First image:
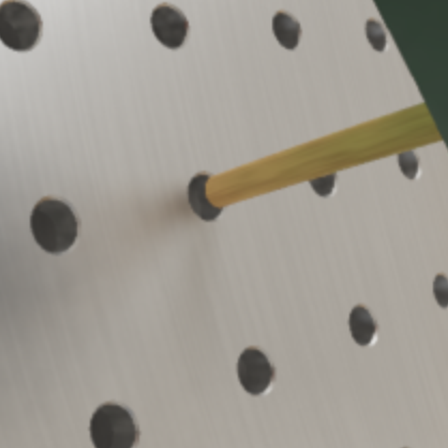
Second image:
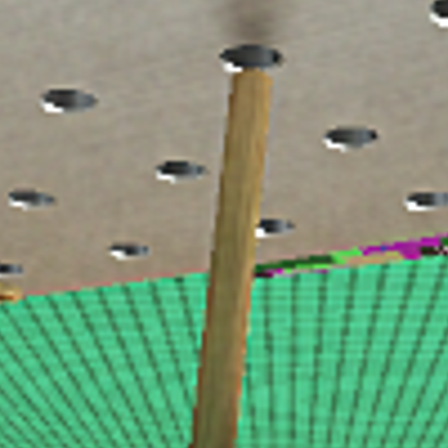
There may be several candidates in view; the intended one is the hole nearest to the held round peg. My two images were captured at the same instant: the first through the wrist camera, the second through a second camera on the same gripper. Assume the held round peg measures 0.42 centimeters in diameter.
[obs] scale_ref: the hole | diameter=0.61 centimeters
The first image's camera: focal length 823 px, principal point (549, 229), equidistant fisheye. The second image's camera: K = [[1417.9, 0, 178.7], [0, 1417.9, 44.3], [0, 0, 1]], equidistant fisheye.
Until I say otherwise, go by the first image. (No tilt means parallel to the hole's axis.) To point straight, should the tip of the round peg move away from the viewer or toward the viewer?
toward
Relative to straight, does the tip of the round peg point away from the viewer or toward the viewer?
away
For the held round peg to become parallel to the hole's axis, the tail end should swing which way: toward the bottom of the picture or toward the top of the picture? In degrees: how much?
Up, 1.2 degrees
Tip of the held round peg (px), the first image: (217, 191)
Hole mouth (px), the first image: (207, 196)
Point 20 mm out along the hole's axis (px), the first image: (317, 155)
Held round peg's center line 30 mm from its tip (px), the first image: (387, 135)
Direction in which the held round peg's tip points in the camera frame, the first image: [-0.84, 0.16, 0.51]
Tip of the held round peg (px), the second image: (252, 78)
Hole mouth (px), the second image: (251, 59)
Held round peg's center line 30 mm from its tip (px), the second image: (221, 359)
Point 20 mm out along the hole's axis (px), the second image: (246, 244)
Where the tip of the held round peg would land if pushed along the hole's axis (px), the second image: (252, 59)
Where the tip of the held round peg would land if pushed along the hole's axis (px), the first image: (207, 195)
